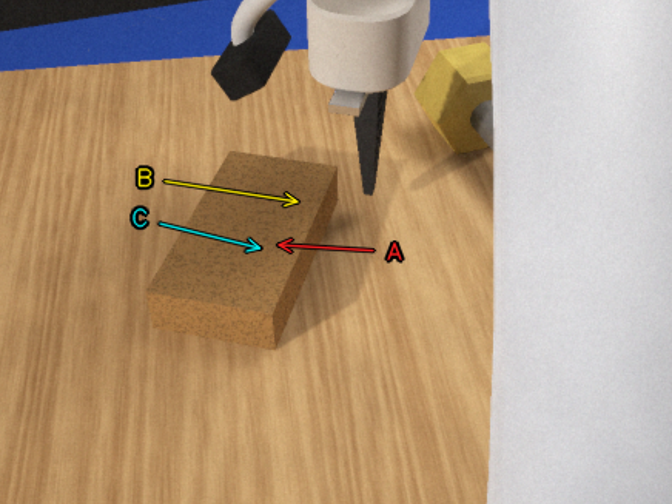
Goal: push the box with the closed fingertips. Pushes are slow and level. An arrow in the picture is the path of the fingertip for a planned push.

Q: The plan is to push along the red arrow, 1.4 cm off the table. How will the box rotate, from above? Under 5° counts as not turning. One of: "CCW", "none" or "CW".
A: none
